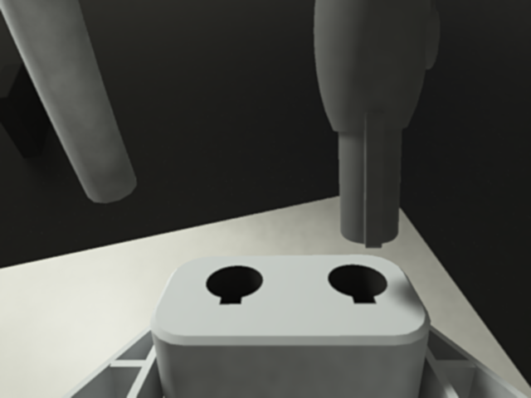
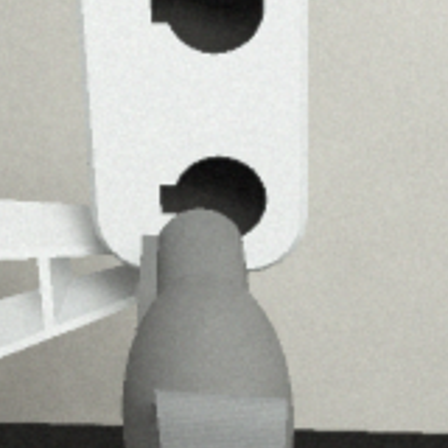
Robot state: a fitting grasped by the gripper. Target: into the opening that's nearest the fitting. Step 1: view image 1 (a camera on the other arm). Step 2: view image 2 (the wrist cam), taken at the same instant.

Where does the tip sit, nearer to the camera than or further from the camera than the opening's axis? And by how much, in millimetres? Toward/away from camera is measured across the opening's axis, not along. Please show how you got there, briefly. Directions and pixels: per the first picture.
The first picture: tip at (368, 233), opening at (357, 279)
The second picture: tip at (199, 247), opening at (219, 199)
Let g be the gap along the axis, d the offset away from the first picture's camera, and s the offset to the right in the first picture
s ≈ 1.5 mm
In the first picture it looks 8.7 mm out along the axis: 0.83 g + 0.56 d - 0.01 s = 8.7
In the second picture it looks -1.6 mm across the axis (right is positive): 0.99 d - 0.1 s = -1.6
Solving: g = 11.5 mm, d = -1.5 mm
Answer: Nearer, 1.5 mm
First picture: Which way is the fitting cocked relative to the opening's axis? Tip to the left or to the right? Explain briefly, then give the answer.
Tip at (368, 233)
30 mm back along its center line: (370, 63)
If it were straight, that would be at (382, 62)
The difference has a component of 12.8 px to the left
At about 6.53 px/mm, that's 12.8 / 6.53 = 2.0 mm
Its rear end leans asin(2.0 / 30) = 4° that way, so its tip points to the right
Answer: Right
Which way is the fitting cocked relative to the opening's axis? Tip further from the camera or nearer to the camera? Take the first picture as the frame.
Nearer
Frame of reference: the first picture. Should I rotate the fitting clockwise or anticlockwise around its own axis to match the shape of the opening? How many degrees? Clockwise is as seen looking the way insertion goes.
Anticlockwise, 6 degrees
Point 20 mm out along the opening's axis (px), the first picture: (363, 187)
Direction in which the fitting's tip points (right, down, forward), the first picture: [0.07, 0.96, 0.29]
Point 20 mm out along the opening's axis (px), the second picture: (210, 273)
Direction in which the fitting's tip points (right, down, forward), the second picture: [0.05, -0.37, 0.93]
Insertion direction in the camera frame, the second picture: [0.13, -0.41, 0.90]
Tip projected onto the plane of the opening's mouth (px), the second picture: (205, 207)
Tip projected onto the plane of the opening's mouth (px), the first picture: (364, 285)
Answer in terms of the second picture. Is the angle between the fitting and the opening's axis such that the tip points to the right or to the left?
Left
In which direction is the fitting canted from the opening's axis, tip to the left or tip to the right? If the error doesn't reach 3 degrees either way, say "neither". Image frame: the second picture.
Left
